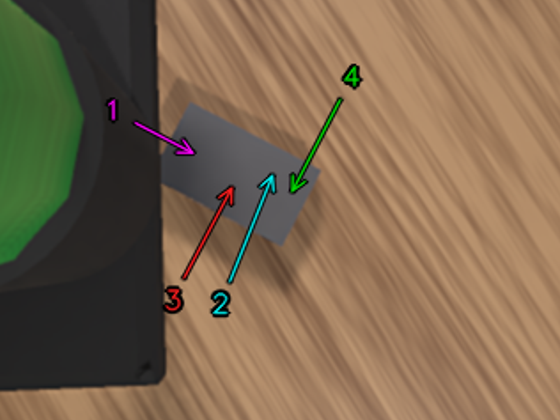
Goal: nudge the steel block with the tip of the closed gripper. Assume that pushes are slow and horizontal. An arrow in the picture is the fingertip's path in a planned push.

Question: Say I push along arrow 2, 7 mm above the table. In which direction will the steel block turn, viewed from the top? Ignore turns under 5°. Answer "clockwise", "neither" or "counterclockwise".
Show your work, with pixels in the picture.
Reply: The push goes from (229, 281) to (272, 175).
In the picture, it goes mostly up.
The center of mass is at (236, 176).
The push's line passes right of the center of mass.
Pushing up, right of the center of mass, turns it counterclockwise.
Answer: counterclockwise
